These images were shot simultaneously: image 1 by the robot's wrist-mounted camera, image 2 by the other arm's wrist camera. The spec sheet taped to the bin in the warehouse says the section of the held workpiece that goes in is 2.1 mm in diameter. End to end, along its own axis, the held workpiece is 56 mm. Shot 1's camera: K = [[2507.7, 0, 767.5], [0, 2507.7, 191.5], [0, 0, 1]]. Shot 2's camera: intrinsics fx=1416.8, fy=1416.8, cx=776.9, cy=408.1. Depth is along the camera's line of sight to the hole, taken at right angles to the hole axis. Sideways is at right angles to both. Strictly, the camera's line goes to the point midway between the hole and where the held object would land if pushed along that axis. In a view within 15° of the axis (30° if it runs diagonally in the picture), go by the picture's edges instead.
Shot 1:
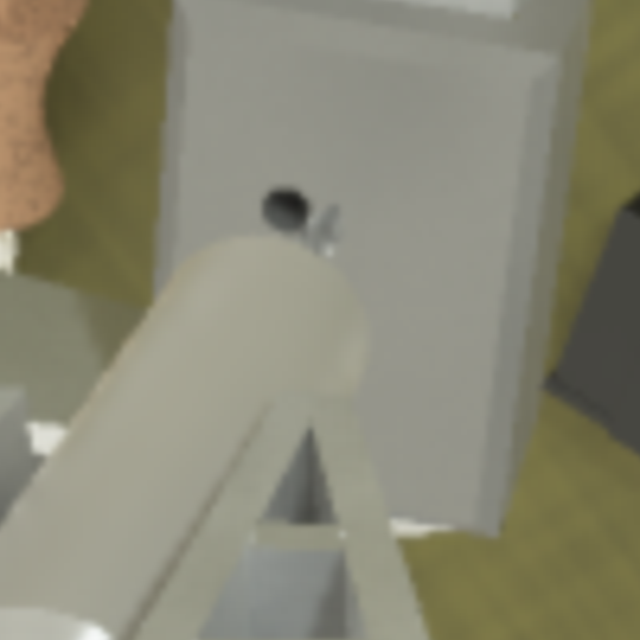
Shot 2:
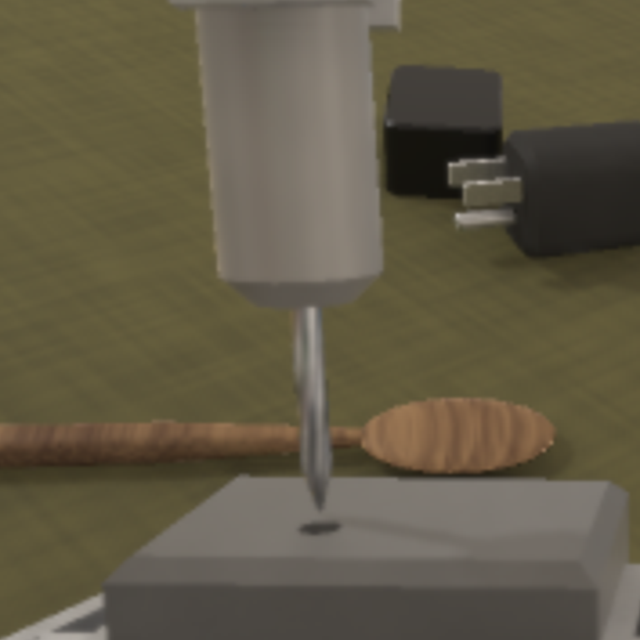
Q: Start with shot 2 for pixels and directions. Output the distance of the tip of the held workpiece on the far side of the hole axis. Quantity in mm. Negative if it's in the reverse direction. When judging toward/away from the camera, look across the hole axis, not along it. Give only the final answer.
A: 3

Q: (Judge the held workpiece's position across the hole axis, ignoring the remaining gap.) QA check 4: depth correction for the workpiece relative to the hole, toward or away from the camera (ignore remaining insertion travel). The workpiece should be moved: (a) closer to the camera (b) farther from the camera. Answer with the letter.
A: a

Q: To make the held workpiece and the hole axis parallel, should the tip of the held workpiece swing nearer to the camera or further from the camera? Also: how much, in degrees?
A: 1 degree further
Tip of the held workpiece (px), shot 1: [336, 208]
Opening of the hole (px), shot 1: [286, 210]
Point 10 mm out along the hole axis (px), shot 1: [242, 281]
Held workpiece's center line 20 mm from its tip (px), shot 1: [251, 355]
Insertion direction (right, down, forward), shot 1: [0.07, -0.38, 0.92]
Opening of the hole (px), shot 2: [319, 528]
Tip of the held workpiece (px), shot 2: [320, 511]
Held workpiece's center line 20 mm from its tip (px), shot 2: [299, 233]
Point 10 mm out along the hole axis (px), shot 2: [311, 389]
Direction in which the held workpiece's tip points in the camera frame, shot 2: [0.00, 0.98, 0.21]
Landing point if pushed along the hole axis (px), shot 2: [320, 515]
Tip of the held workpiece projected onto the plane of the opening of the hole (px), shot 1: [338, 205]

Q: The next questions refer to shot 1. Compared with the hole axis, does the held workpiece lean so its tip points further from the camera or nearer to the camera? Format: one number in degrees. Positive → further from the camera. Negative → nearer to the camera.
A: 1
